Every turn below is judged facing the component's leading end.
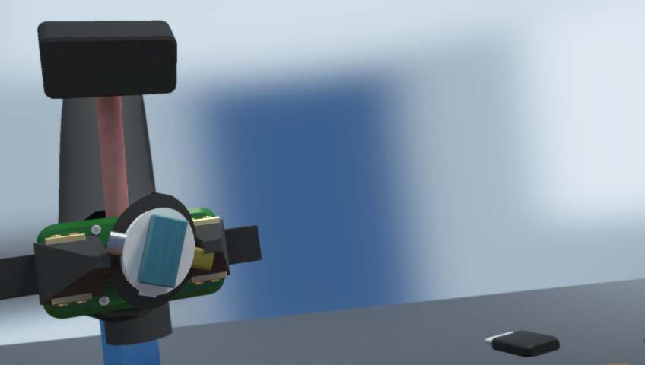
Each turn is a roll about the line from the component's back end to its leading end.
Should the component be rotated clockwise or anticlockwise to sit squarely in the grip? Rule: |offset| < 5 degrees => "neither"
anticlockwise
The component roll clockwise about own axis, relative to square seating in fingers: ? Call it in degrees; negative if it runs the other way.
+18
